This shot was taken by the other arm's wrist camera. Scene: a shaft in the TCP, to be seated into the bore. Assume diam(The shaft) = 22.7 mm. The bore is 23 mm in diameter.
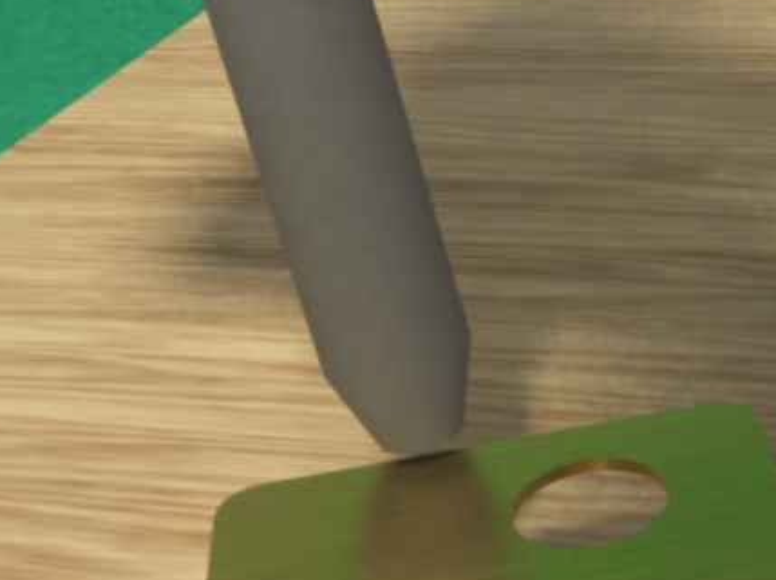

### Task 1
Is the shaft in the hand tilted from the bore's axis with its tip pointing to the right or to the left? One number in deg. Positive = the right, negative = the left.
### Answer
5
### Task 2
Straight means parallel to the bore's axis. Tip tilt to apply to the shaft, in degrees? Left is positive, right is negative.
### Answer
+5°
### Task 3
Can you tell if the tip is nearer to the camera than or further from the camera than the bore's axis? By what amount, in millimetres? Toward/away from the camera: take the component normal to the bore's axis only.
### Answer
24 mm further
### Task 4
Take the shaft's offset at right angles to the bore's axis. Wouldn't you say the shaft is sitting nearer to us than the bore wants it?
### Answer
No
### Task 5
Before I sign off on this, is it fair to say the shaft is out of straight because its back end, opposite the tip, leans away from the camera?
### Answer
Yes
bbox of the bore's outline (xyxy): [511, 458, 668, 548]
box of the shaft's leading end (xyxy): [380, 415, 463, 454]
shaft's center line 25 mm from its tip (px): [376, 285]
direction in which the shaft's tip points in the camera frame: [0.21, 0.92, 0.34]
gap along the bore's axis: 2 mm
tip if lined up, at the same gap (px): [587, 487]
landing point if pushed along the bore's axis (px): [425, 447]
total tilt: 10°
